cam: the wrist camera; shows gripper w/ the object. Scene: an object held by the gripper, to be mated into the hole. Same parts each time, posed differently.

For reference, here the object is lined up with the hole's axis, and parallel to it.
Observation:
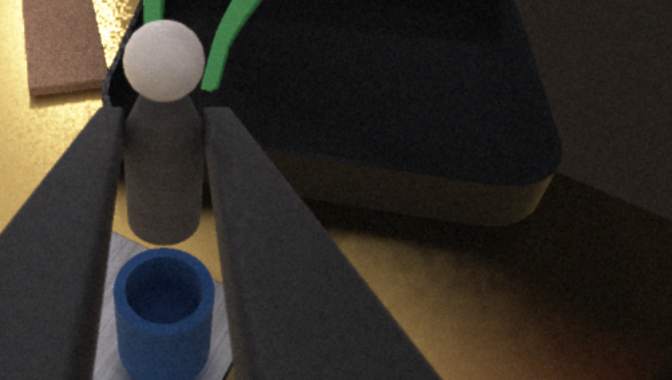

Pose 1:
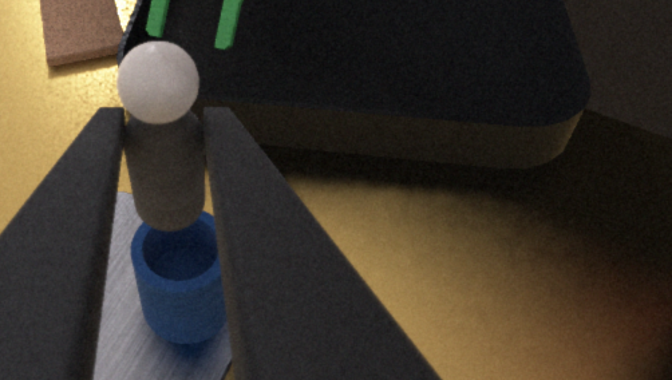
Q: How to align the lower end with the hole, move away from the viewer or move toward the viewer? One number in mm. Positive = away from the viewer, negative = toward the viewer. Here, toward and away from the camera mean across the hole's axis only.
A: 1.6
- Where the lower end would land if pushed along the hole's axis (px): (176, 252)
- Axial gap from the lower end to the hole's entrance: 23.1 mm

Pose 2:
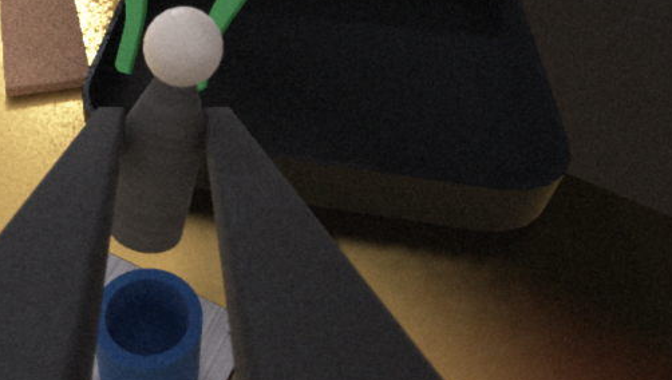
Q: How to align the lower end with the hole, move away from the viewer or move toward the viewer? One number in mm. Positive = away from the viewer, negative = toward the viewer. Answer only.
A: -8.7
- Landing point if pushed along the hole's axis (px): (146, 284)
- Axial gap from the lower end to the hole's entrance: 23.1 mm

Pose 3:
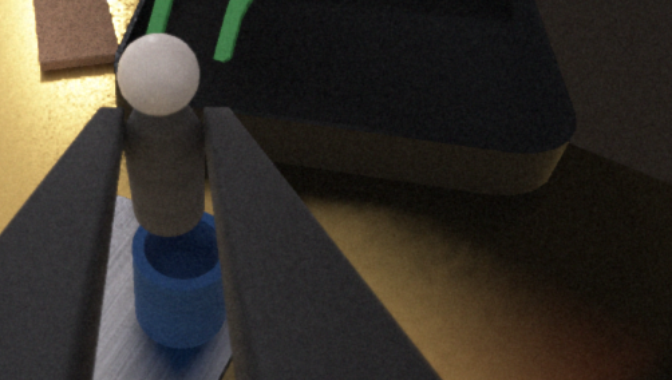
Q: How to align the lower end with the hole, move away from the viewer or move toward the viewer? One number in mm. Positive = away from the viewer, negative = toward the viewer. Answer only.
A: 3.5
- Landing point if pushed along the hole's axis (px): (168, 256)
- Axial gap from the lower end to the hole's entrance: 20.5 mm

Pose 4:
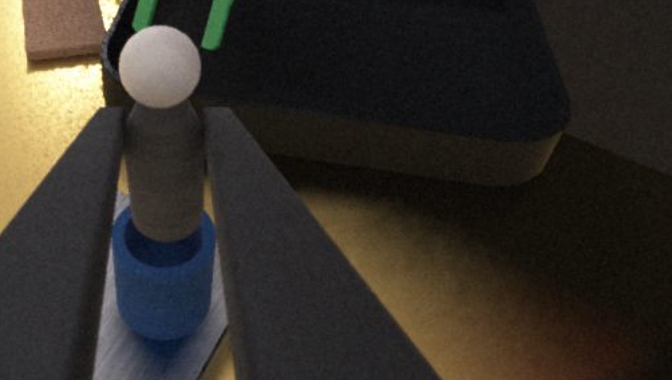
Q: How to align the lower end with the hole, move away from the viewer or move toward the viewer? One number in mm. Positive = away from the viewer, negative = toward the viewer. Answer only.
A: 4.5
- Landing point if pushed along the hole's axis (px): (167, 248)
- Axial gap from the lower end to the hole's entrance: 14.2 mm

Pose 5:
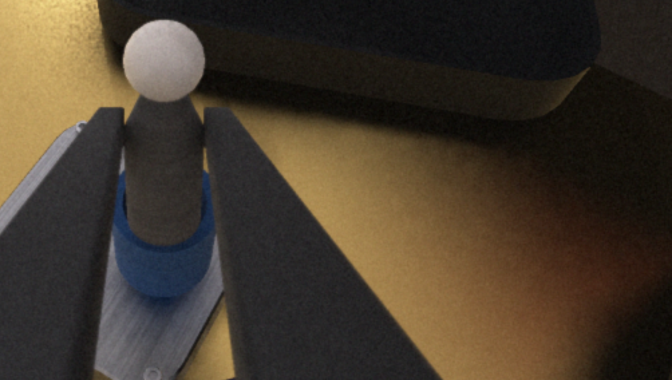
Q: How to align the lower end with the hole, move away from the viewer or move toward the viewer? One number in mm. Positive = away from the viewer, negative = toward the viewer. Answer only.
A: 5.5
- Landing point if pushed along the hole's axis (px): (163, 221)
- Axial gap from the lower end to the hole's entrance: 2.3 mm

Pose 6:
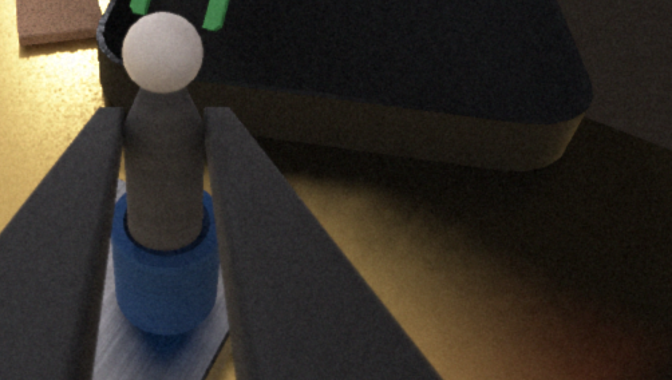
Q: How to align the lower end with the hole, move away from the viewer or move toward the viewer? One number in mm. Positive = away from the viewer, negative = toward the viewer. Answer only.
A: 2.7
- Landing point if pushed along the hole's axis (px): (165, 229)
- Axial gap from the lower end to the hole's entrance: 2.0 mm

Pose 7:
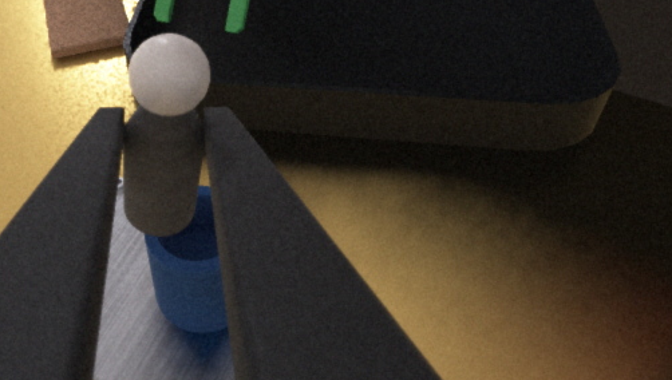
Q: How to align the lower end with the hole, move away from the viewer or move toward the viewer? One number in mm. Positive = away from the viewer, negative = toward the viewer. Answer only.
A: 0.5
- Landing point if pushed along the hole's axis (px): (163, 232)
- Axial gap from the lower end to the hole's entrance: 10.5 mm
